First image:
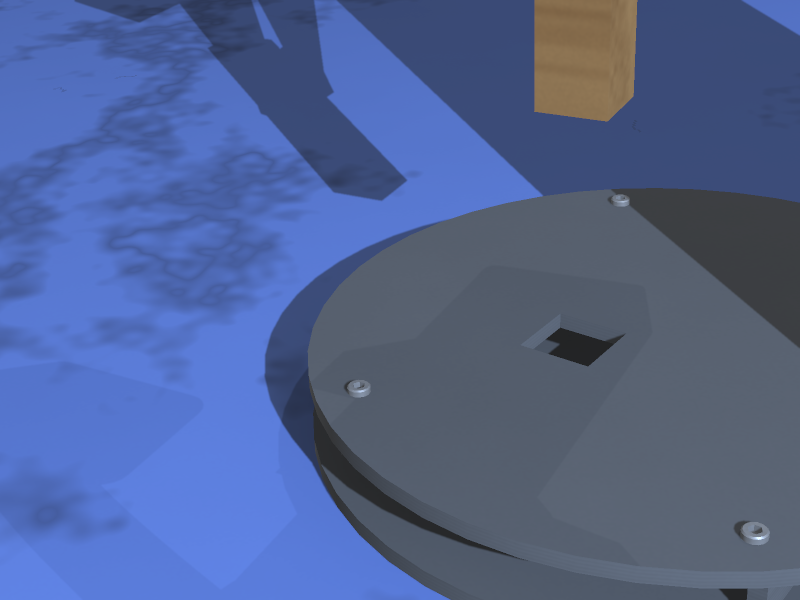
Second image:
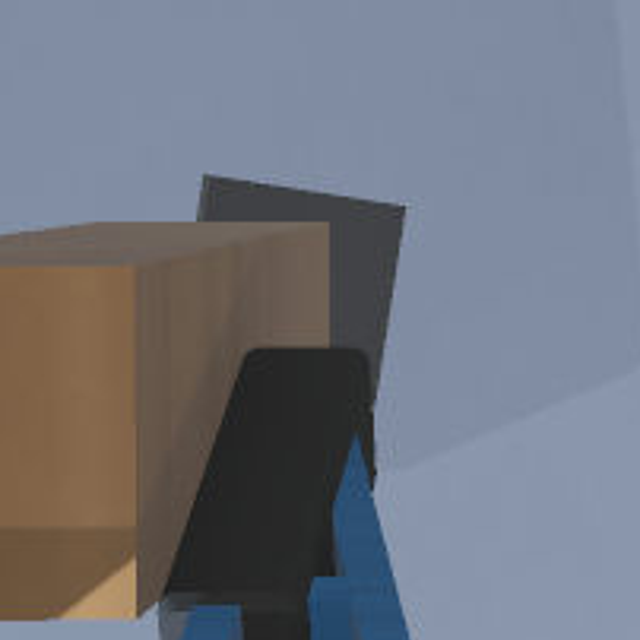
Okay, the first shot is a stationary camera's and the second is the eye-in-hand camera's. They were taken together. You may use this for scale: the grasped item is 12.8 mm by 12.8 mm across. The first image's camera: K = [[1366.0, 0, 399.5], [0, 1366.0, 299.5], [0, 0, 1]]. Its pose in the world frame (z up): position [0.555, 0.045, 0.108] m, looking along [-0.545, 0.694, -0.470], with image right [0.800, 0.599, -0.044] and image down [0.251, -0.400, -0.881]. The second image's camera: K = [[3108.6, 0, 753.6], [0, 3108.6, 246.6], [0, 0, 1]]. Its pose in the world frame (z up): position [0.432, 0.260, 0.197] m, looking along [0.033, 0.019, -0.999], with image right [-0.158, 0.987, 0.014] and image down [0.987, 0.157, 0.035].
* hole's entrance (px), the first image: (573,339)
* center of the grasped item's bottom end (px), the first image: (584,103)
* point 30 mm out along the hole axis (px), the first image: (576,187)
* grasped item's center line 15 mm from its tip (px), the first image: (586,16)
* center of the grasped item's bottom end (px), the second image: (211,339)
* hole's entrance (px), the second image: (289,291)
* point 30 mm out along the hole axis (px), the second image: (220,316)
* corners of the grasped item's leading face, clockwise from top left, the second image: (92,222), (329,222), (330,457), (94,457)
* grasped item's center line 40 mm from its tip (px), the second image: (56,403)
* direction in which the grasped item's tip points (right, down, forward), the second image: [-0.01, -0.04, 1.00]
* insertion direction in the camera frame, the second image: [-0.01, -0.04, 1.00]
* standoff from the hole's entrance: 44.5 mm
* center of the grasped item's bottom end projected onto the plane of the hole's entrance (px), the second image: (315,297)
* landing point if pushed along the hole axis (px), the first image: (579,335)
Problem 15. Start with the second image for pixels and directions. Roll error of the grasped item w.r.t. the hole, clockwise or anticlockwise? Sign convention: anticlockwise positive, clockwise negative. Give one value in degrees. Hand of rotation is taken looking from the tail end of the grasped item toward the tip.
9
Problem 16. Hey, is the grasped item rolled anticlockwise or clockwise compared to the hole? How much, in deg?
anticlockwise, 9°
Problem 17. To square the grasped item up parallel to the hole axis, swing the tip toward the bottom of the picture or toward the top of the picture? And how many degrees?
0°
